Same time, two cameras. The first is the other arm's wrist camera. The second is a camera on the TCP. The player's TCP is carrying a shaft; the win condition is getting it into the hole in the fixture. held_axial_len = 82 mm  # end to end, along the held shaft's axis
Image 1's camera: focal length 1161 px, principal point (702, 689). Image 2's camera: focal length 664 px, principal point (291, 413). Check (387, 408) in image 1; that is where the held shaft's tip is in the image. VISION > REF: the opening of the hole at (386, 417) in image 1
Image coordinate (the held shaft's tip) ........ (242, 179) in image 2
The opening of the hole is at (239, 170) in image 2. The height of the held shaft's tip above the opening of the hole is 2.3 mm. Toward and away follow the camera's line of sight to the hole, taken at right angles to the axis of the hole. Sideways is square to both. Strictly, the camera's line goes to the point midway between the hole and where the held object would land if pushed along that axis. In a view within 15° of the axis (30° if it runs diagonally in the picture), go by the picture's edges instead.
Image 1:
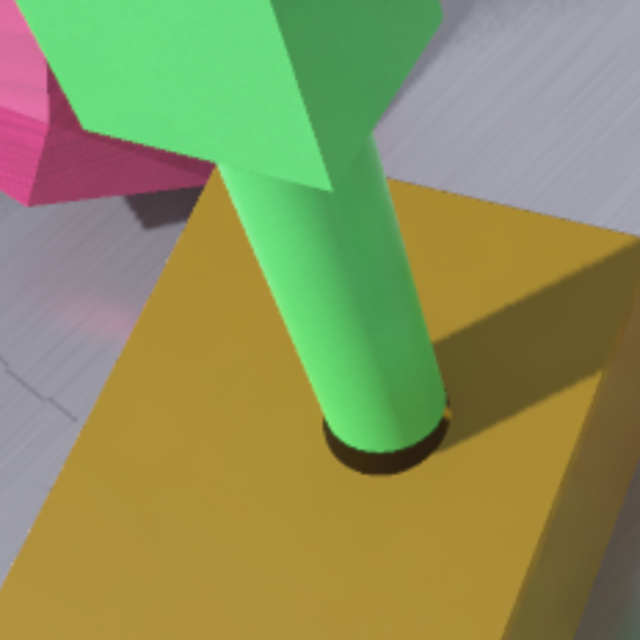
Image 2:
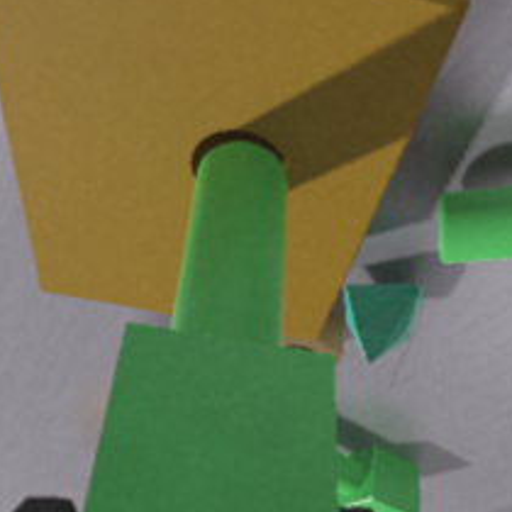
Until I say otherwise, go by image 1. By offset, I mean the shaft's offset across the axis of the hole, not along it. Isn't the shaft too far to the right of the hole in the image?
Yes
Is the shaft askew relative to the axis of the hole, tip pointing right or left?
left
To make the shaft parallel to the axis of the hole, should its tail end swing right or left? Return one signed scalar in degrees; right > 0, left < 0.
-8
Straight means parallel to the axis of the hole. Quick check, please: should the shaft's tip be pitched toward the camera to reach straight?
No
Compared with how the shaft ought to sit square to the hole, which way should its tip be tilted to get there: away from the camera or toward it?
Away from the camera
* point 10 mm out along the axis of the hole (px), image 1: (362, 377)
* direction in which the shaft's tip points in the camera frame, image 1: [-0.02, 0.43, 0.90]
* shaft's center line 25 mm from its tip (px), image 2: (232, 276)
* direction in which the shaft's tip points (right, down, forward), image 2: [0.02, -0.81, 0.59]
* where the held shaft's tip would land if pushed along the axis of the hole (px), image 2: (244, 170)
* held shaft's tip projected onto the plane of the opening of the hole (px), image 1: (392, 417)
